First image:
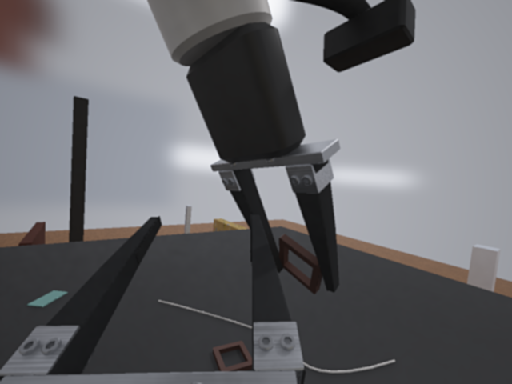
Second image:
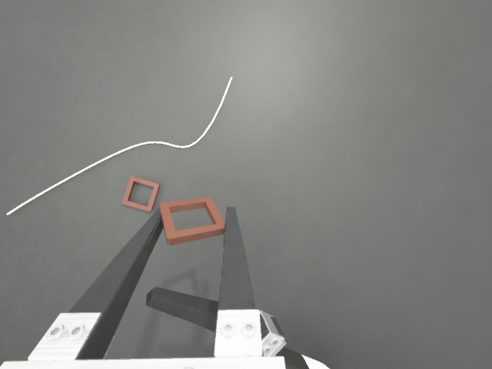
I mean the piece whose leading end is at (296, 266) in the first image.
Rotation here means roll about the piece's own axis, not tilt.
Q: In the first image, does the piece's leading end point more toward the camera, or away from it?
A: toward
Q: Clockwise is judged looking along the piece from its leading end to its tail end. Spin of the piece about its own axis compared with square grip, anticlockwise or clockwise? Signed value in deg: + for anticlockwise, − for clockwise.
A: -24
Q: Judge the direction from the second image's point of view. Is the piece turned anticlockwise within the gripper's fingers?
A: yes
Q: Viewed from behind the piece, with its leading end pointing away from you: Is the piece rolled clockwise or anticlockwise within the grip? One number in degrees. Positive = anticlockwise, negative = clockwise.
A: 24
